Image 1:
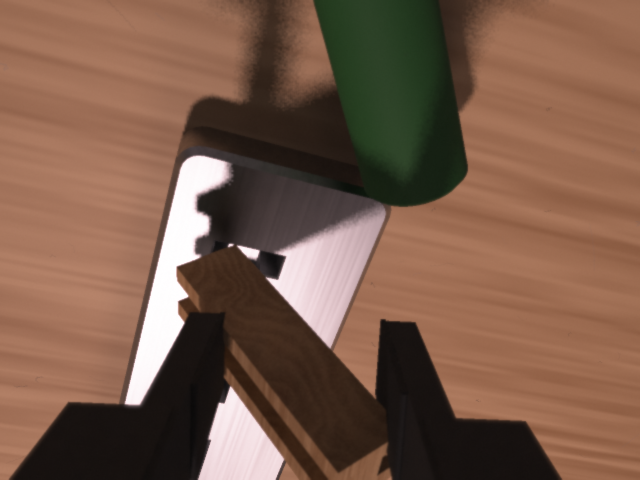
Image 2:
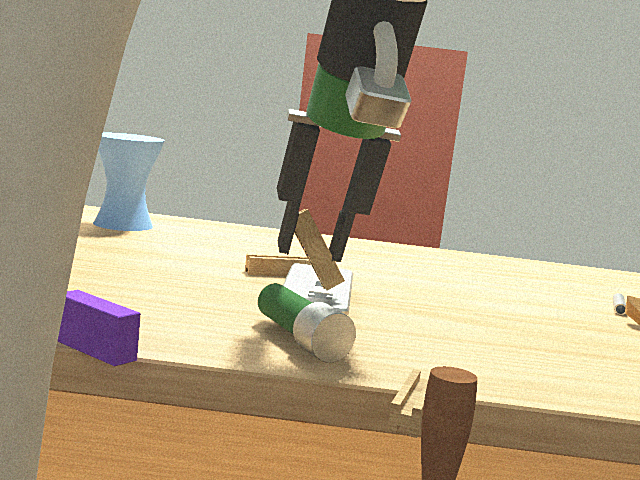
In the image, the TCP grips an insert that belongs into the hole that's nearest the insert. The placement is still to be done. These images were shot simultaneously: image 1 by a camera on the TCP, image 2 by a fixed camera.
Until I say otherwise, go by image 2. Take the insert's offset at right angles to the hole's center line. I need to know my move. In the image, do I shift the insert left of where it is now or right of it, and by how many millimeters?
Left of it, 10.1 mm
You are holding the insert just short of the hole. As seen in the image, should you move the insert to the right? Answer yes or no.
No
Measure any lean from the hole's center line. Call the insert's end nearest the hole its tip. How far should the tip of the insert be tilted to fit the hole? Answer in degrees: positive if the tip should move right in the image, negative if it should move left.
-34°
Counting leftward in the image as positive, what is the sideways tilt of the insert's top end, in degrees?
34°
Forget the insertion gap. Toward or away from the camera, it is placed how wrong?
Too much toward the camera
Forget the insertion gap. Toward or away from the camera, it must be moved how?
Away from the camera
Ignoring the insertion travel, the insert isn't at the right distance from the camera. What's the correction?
Move it farther from the camera.
